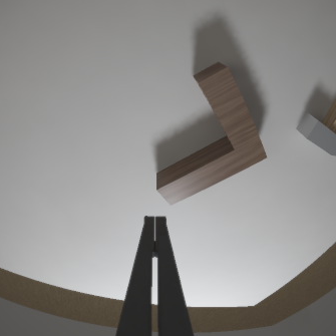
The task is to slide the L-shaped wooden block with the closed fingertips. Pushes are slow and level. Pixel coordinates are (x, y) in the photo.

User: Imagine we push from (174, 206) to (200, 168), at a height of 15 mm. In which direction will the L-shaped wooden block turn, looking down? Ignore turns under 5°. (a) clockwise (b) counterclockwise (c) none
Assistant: a
